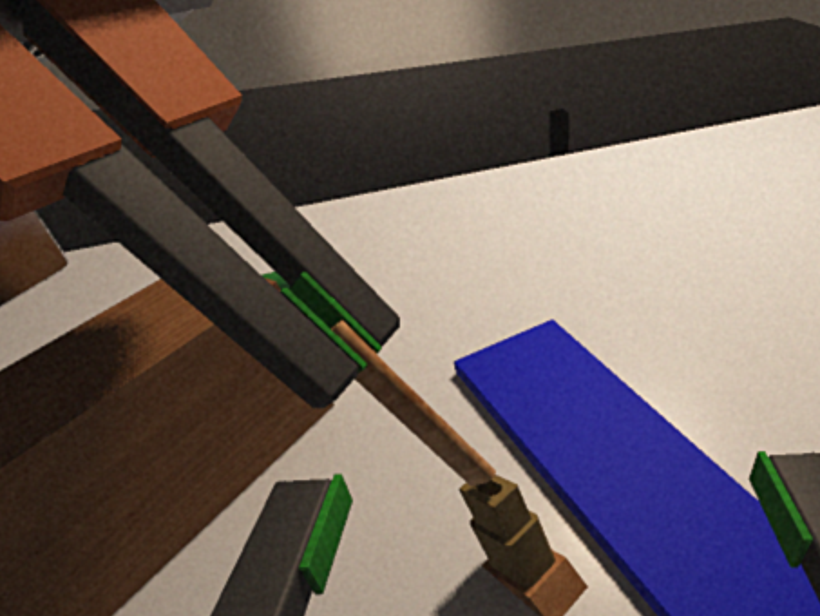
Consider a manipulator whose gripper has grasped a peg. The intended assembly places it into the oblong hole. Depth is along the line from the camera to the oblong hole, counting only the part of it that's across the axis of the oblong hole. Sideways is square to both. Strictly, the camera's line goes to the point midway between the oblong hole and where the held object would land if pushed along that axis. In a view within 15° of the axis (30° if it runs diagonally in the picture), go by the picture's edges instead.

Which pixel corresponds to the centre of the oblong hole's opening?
(487, 486)

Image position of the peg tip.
(482, 478)

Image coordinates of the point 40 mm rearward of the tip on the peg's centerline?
(384, 385)

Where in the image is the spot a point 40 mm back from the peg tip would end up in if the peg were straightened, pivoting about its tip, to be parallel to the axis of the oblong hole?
(429, 365)

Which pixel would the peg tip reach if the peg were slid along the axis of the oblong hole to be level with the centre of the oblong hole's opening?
(487, 489)

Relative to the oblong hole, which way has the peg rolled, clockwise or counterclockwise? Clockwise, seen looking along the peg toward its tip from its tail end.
Counterclockwise

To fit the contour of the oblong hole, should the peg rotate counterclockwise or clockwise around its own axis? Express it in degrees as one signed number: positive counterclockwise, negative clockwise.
-17

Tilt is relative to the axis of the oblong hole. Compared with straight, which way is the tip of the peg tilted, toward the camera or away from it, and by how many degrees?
Toward the camera, 10°

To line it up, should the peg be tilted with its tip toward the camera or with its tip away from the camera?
Tilt it 10° with its tip away from the camera.

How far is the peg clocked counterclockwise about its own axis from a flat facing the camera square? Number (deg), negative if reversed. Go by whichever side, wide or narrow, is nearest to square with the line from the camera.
32

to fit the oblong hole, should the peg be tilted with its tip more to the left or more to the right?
left

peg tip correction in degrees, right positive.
-19

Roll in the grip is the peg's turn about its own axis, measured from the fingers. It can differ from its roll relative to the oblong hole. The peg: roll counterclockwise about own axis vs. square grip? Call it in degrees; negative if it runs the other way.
-6

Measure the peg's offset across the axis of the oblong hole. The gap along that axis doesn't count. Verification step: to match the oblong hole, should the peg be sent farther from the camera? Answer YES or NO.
YES

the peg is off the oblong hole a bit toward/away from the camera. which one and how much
toward, 1.6 mm
